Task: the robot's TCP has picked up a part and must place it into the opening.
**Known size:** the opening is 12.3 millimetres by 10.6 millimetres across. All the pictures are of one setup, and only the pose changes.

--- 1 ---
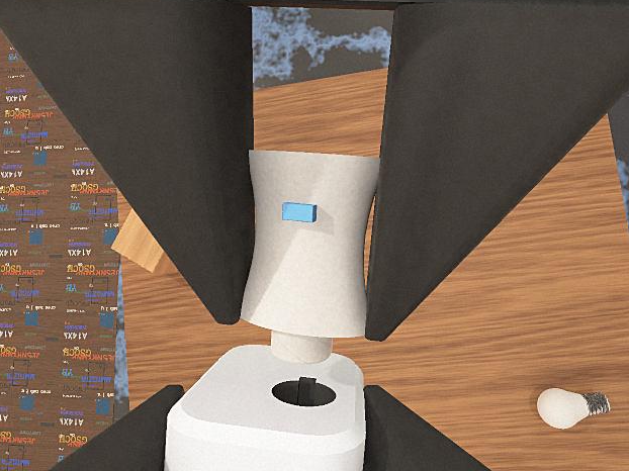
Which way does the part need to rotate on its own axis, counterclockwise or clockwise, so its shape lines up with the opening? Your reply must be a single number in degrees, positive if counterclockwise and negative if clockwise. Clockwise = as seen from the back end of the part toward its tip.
+9
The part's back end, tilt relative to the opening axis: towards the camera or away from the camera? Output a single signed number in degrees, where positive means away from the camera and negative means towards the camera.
-6
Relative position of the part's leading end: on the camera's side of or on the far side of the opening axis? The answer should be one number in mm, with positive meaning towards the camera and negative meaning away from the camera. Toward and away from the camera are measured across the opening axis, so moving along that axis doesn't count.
-2.6
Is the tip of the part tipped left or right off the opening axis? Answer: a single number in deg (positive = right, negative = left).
0
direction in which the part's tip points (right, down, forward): [-0.07, 0.99, 0.13]

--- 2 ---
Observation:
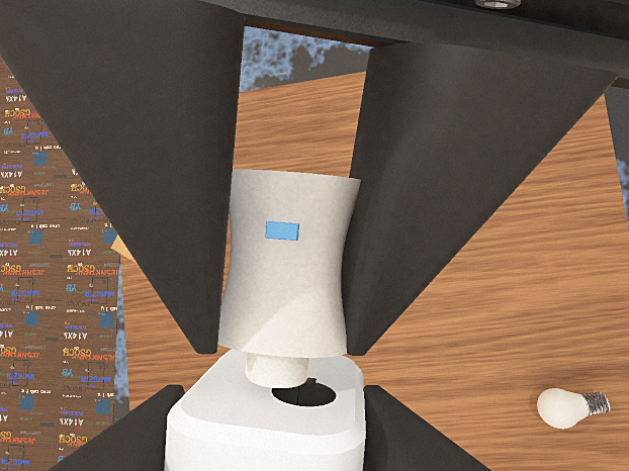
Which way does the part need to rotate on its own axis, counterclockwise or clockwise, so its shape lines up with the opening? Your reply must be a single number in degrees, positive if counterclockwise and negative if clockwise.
-2
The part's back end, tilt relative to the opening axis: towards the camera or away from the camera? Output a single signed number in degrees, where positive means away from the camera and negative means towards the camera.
0
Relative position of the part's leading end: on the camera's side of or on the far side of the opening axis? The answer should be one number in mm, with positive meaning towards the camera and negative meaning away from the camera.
-0.4
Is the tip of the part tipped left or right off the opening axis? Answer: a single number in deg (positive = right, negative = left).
0
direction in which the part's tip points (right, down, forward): [-0.08, 1.00, 0.03]

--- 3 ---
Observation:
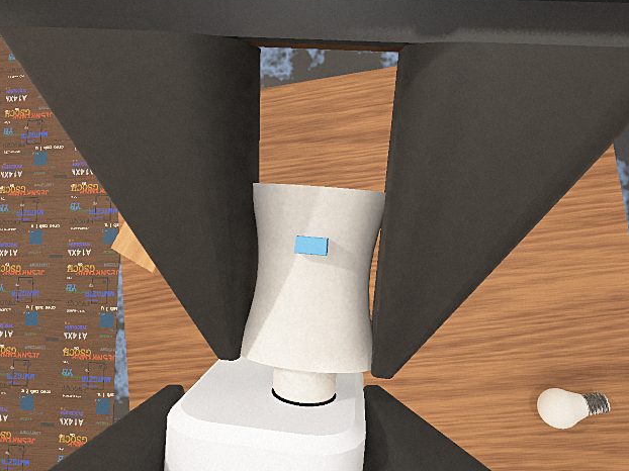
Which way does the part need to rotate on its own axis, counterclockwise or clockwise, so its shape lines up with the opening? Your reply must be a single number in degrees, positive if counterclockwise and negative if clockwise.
0
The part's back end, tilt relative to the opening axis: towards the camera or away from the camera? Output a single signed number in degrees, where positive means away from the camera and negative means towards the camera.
0
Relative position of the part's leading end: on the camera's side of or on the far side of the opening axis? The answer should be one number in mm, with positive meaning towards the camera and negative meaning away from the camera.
0.0
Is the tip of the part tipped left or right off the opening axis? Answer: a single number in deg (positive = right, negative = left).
0
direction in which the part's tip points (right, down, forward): [-0.08, 1.00, 0.03]

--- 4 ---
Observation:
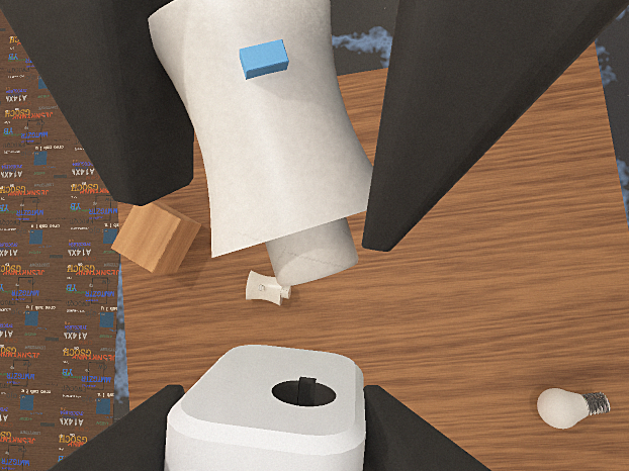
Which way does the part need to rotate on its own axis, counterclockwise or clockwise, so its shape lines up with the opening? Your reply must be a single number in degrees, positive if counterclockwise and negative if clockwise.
-16
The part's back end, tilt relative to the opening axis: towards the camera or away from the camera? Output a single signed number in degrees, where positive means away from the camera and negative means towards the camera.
+1
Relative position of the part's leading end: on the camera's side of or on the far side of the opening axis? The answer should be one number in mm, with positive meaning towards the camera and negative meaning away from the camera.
+18.2
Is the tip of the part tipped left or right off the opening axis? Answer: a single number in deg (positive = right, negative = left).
+22
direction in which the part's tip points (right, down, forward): [0.29, 0.96, 0.01]

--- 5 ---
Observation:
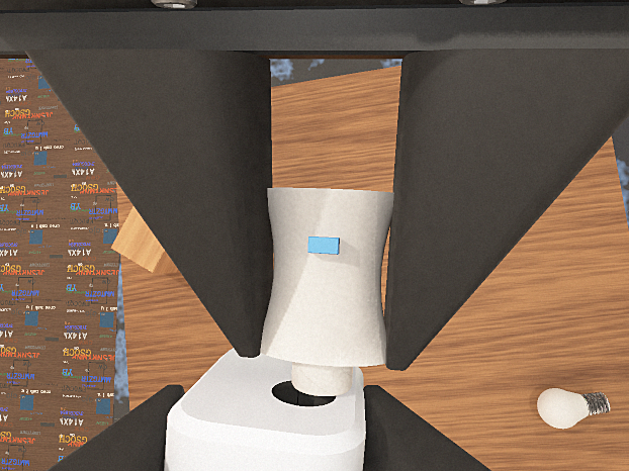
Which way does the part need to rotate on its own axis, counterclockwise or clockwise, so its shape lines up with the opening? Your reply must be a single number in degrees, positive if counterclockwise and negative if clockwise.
+2
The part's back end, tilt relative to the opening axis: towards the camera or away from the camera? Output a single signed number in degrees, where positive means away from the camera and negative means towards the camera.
0
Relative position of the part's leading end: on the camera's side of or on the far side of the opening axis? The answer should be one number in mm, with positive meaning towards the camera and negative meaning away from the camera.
-3.2
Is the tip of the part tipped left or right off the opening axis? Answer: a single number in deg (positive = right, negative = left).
+2
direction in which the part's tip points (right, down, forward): [-0.05, 1.00, 0.02]

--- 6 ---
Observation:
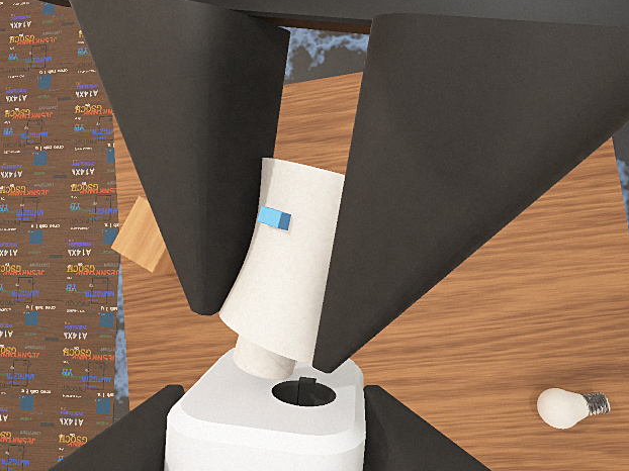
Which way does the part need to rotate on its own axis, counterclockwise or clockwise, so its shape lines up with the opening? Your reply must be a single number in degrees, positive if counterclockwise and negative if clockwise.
+36
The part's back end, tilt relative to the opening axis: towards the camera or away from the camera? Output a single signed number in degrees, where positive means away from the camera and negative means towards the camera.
-2
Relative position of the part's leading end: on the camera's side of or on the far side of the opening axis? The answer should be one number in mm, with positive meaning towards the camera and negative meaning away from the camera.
-0.8
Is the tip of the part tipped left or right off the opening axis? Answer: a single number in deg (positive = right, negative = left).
-11
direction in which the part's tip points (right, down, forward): [-0.28, 0.96, 0.05]

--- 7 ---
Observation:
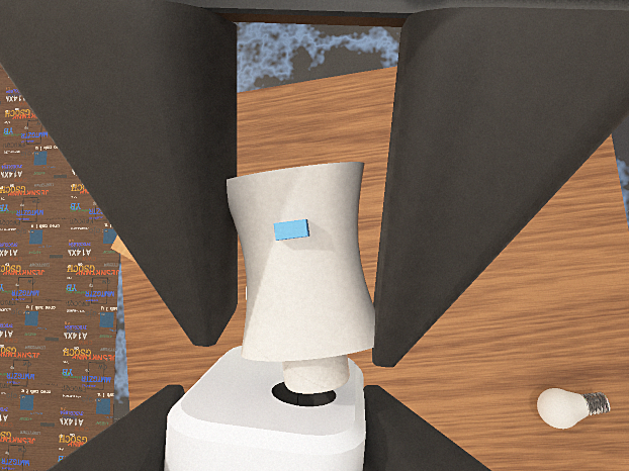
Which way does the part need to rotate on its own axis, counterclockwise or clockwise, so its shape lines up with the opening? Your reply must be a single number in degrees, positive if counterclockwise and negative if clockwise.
0
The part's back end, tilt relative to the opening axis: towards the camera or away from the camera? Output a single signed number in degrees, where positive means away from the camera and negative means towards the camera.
+1
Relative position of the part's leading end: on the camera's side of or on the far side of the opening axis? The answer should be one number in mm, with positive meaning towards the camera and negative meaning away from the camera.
+2.6
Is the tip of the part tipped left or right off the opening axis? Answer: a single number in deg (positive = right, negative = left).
+12
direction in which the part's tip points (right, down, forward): [0.13, 0.99, 0.00]
